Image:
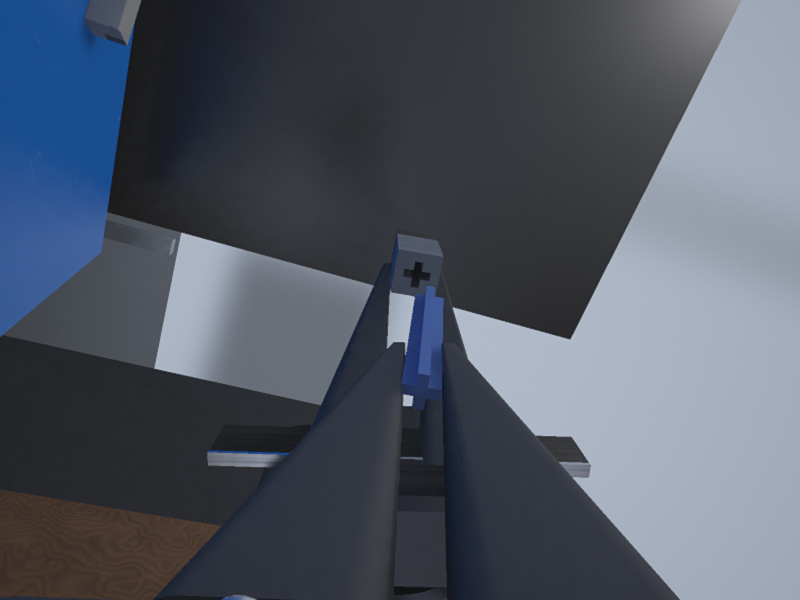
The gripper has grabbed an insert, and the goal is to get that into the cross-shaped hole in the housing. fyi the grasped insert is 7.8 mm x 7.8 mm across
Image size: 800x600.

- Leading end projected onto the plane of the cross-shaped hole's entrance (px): (425, 283)
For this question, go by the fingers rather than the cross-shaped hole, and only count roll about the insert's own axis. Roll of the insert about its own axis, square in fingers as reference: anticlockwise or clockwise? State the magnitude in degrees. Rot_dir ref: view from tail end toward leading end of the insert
9° clockwise
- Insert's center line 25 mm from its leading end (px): (425, 337)
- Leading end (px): (428, 299)
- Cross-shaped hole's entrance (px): (416, 274)
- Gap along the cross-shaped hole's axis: 15.3 mm
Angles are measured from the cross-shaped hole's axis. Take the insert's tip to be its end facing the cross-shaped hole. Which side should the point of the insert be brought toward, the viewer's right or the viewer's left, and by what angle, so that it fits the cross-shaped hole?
The viewer's left, 6°
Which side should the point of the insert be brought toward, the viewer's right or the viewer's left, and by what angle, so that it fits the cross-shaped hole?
The viewer's left, 6°
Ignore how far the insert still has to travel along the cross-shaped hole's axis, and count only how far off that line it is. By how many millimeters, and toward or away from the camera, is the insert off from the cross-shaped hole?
3.2 mm away from the camera.
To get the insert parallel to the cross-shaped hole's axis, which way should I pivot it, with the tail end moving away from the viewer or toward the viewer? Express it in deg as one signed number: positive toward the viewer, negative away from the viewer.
+1
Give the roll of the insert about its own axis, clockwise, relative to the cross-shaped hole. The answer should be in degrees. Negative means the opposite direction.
-2
